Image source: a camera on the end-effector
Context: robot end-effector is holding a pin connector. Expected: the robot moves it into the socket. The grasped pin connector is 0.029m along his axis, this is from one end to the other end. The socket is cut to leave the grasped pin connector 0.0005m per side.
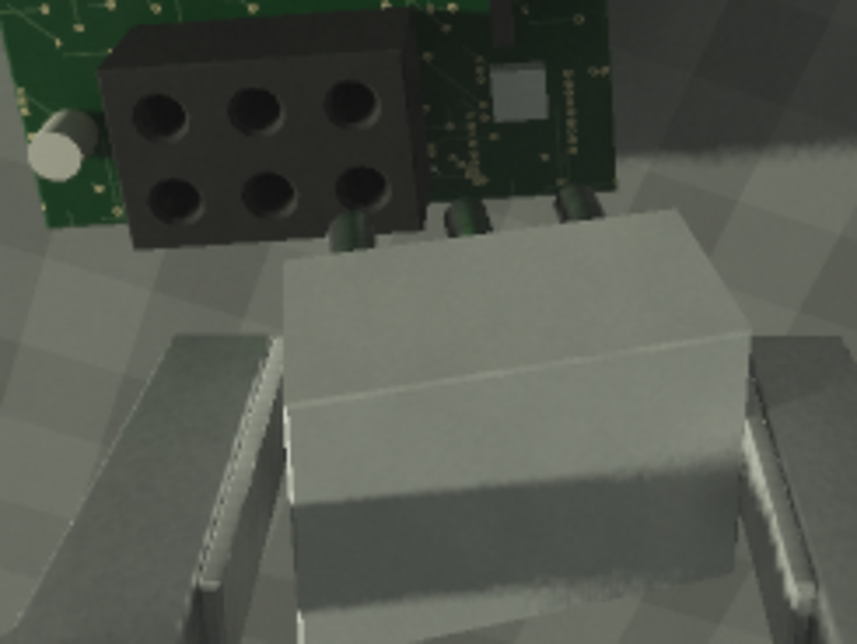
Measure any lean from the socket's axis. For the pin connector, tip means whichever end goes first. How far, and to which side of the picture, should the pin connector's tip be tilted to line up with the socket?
12° to the right
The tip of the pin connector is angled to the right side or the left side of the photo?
It is angled to the left side.
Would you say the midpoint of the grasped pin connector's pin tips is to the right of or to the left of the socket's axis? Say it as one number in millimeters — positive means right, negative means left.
26
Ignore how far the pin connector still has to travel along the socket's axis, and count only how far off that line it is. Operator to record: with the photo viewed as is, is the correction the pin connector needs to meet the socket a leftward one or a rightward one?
Leftward
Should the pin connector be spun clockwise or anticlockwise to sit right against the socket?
anticlockwise
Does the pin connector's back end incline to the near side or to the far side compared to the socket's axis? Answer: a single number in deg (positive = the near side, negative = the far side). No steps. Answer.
4
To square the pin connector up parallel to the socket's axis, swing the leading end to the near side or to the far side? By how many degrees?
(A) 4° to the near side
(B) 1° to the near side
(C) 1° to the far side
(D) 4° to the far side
A
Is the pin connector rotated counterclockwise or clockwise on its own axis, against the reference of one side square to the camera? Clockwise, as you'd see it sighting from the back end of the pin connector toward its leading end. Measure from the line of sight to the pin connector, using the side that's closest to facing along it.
Clockwise
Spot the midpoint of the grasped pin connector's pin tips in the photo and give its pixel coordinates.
(466, 265)
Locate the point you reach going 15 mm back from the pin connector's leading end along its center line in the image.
(493, 367)
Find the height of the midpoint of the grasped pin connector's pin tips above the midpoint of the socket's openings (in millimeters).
20
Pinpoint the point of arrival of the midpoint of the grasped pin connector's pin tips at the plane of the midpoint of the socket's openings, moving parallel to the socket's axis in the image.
(472, 162)
